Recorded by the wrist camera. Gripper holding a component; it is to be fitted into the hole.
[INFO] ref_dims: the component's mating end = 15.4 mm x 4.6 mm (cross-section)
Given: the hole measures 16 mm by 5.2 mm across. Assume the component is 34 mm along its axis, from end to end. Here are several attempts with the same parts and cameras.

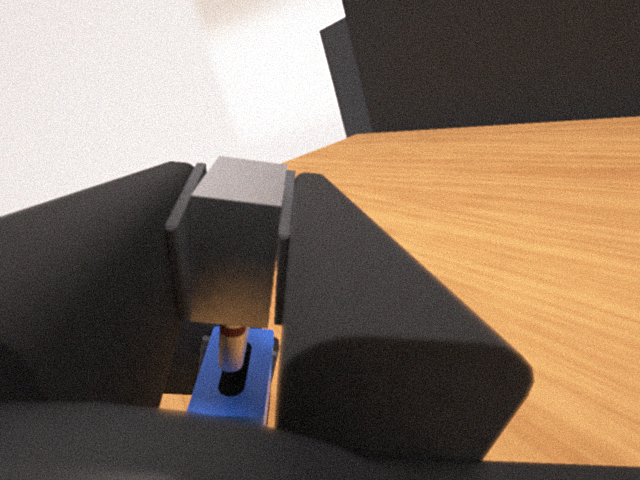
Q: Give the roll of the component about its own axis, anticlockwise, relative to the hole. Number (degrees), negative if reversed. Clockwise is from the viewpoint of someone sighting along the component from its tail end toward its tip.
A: 0
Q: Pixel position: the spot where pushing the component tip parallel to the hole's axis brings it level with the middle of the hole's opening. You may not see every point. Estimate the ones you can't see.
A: (234, 372)

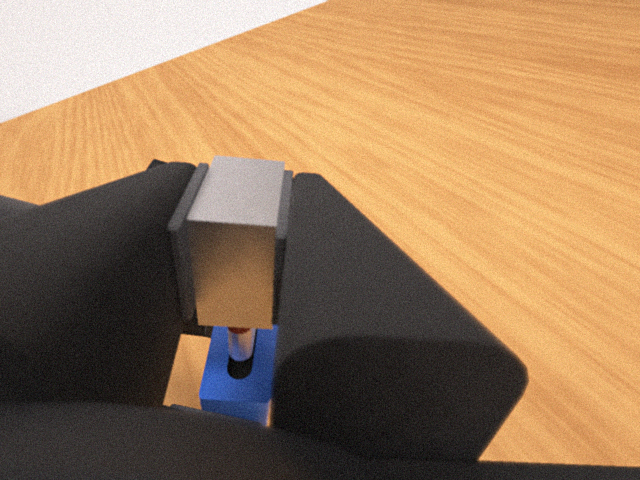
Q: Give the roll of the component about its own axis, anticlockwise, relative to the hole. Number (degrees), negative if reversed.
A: 0
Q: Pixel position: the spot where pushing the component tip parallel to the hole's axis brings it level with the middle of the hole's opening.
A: (244, 343)

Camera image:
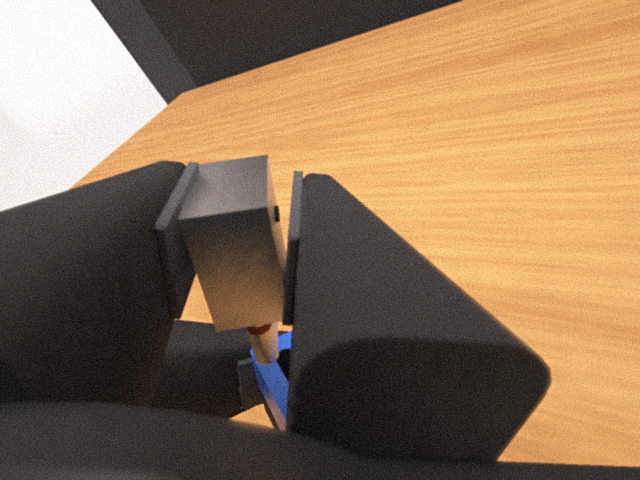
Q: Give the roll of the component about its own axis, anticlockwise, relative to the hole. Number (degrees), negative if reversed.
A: -22
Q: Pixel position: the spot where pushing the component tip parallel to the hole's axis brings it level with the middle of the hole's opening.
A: (278, 386)

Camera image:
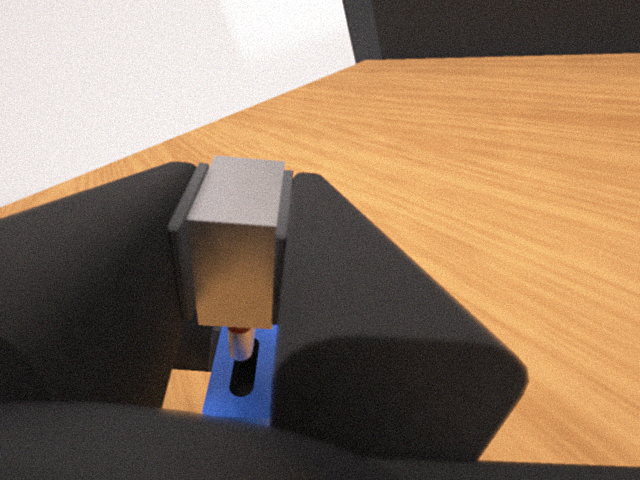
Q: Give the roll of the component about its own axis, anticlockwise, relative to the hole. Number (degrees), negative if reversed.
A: 0
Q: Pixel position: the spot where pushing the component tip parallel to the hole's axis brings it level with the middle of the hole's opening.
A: (245, 364)

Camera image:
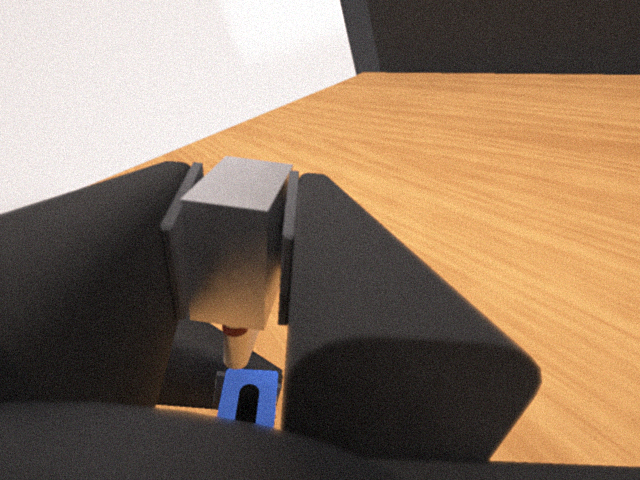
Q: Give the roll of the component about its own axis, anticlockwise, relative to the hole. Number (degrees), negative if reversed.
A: -8
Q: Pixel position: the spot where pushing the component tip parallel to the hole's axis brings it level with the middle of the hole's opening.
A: (245, 423)
